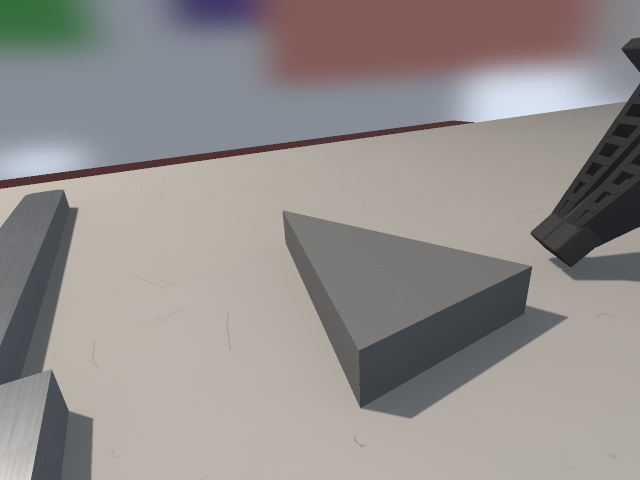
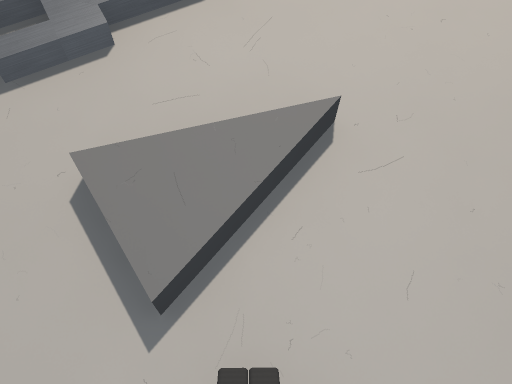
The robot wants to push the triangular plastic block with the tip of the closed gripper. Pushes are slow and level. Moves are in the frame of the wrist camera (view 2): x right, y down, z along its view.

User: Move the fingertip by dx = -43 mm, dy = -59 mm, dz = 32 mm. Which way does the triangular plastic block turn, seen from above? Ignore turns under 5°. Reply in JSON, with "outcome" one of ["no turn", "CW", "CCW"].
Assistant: {"outcome": "CW"}
